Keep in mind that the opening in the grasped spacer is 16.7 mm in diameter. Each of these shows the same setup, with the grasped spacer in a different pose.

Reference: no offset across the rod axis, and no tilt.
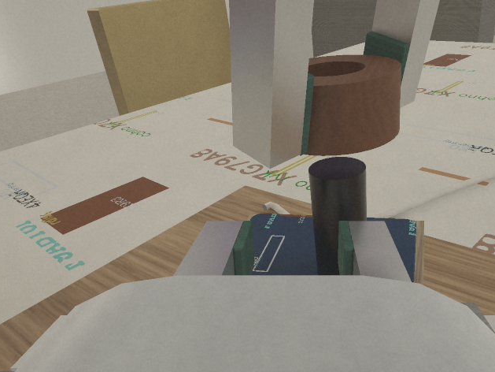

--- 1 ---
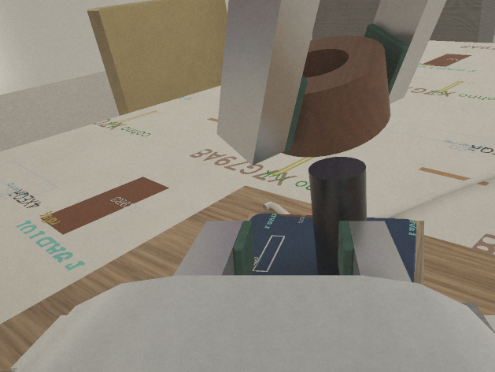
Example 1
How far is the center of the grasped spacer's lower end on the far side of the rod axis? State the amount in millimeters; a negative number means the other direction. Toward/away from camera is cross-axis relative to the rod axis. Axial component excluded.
1.7
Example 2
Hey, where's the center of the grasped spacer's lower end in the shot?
[327, 122]
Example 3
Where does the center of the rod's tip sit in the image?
[337, 167]
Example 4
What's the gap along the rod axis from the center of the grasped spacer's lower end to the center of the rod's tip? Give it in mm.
12.5 mm

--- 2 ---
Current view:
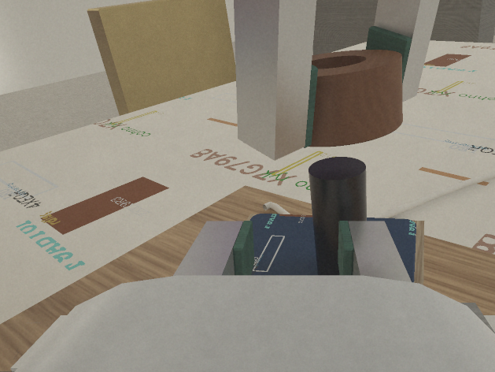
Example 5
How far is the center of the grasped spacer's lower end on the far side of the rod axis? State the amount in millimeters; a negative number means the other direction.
1.8
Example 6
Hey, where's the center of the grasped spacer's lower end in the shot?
[338, 125]
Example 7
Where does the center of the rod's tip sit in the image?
[337, 167]
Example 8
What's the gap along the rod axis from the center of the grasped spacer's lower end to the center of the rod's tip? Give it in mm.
11.4 mm

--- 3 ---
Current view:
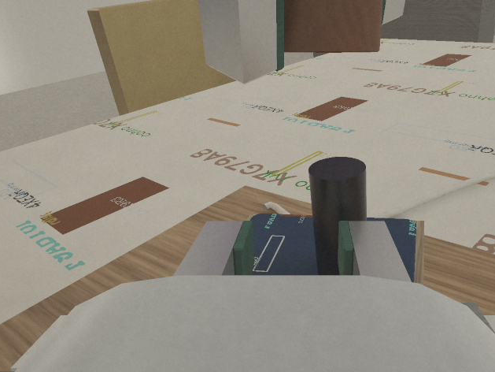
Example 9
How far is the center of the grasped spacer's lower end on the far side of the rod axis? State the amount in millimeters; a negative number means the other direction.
4.5
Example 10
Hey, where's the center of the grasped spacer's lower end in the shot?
[312, 51]
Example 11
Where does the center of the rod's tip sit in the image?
[337, 167]
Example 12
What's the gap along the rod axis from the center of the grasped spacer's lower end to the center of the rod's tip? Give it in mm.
30.3 mm

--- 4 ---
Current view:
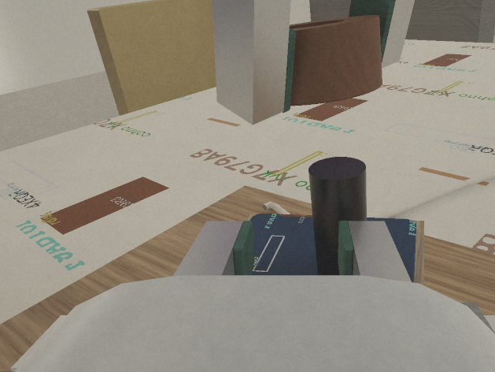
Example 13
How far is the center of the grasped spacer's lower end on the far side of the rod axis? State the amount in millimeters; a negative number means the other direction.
6.9
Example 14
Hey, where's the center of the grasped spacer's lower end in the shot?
[319, 90]
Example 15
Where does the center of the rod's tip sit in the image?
[337, 167]
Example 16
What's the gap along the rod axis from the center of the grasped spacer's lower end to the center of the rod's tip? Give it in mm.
19.7 mm

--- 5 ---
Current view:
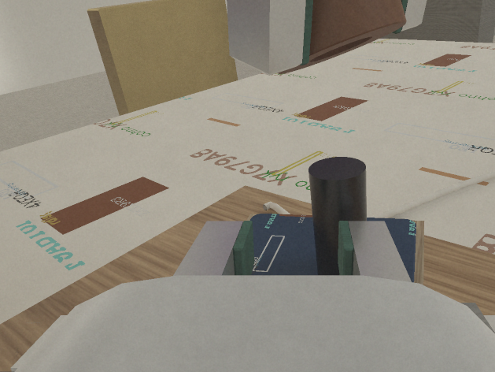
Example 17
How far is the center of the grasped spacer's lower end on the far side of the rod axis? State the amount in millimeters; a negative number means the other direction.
3.3
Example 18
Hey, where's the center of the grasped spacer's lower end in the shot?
[340, 49]
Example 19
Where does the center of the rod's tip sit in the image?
[337, 167]
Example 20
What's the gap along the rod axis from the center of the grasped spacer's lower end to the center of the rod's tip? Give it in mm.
30.2 mm

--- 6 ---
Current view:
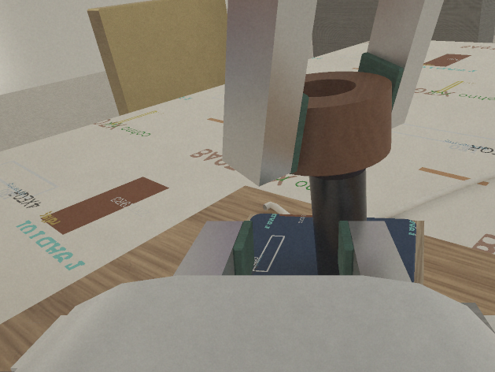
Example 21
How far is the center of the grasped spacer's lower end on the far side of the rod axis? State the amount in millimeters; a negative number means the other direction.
-2.7
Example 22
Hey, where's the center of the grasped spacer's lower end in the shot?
[326, 149]
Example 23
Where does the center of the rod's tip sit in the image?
[337, 167]
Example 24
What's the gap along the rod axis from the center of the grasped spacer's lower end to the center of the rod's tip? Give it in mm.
6.5 mm

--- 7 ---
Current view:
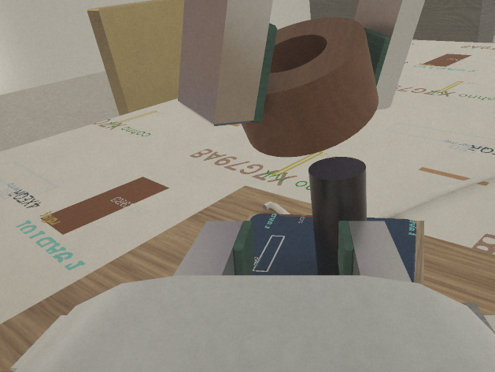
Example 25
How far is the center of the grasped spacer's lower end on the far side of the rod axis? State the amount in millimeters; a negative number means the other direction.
-5.3
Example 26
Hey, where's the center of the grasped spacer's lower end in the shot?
[311, 114]
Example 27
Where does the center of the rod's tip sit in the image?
[337, 167]
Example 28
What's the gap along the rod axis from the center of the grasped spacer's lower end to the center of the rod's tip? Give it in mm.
17.0 mm
